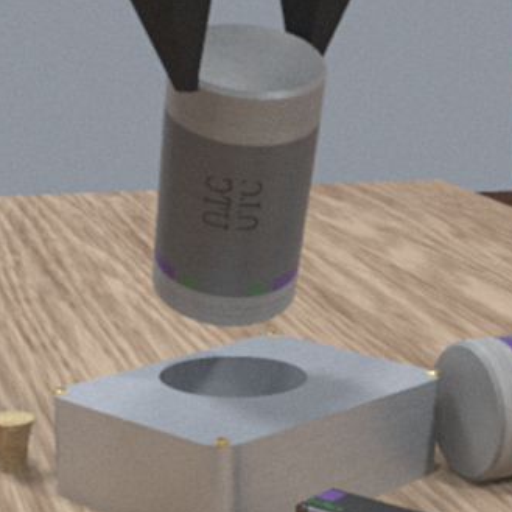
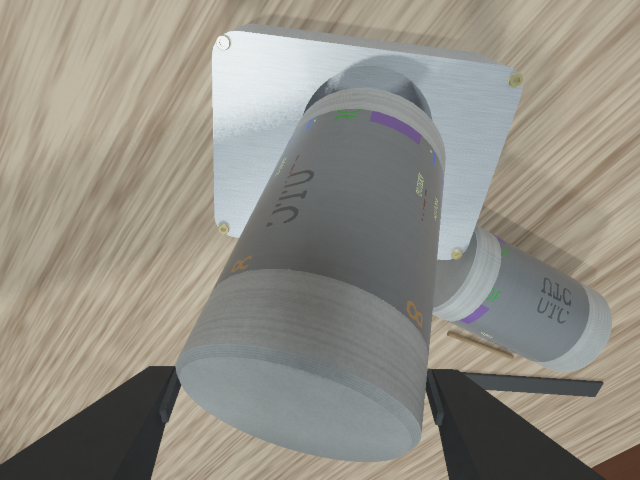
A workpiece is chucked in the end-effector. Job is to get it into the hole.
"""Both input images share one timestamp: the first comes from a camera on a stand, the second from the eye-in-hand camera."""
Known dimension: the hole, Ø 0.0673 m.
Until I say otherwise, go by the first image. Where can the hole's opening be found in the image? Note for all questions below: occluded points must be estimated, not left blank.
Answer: x=233, y=375
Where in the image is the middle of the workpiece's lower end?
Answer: x=223, y=287
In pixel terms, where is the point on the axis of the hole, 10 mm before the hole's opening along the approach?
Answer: x=233, y=354
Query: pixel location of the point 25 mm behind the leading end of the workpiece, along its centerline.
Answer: x=228, y=239
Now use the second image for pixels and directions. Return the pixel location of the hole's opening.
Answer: x=365, y=136
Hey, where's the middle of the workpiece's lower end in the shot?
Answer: x=367, y=157
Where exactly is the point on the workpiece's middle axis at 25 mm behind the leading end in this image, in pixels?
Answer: x=355, y=196
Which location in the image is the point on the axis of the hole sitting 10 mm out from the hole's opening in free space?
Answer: x=367, y=142
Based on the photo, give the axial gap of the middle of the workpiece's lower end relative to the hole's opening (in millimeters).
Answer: 40.7
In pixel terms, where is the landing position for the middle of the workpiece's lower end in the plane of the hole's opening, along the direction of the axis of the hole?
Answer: x=360, y=129
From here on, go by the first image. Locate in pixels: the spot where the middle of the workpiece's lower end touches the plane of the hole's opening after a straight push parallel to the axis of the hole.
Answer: x=223, y=375
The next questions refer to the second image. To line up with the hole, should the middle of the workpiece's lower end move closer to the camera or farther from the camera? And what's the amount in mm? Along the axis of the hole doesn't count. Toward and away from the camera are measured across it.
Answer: 4.4 mm farther
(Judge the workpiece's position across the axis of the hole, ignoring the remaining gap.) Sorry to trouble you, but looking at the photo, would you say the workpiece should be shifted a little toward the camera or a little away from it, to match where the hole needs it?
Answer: away
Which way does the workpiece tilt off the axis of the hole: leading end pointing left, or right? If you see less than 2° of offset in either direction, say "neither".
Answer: right
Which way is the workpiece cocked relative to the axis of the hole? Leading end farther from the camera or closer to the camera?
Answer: closer
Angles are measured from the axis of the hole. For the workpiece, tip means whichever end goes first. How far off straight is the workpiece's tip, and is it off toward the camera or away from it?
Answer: 13°, toward the camera
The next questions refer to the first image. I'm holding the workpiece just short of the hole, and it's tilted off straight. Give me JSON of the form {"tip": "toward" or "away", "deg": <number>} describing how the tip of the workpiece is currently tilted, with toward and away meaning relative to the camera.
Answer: {"tip": "away", "deg": 21}
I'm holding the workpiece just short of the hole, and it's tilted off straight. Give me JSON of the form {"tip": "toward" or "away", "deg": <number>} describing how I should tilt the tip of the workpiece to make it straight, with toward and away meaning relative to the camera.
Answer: {"tip": "toward", "deg": 21}
